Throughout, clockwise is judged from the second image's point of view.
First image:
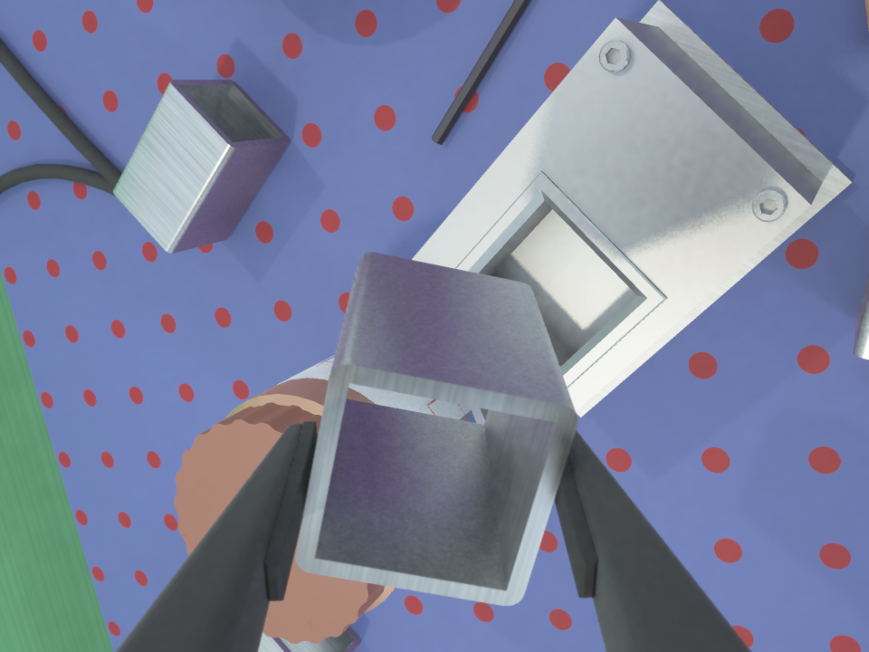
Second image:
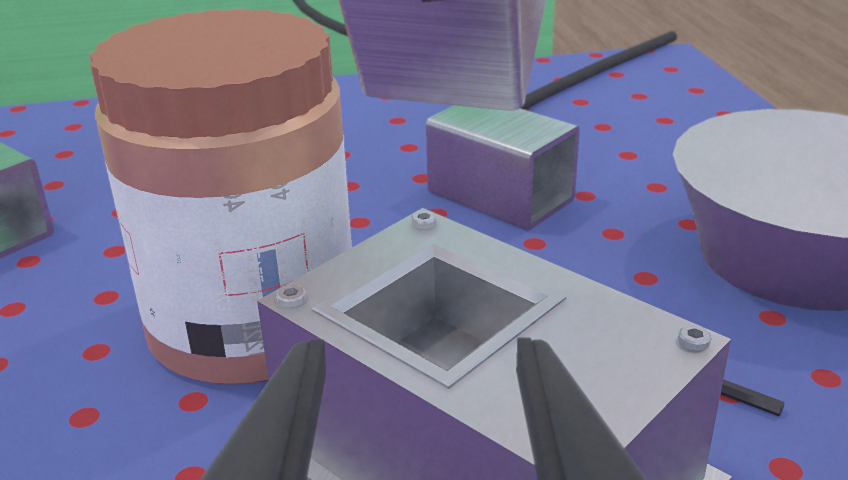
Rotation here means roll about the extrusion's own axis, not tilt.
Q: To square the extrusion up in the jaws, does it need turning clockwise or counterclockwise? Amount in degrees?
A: counterclockwise, 12.5°
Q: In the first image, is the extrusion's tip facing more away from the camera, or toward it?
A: away
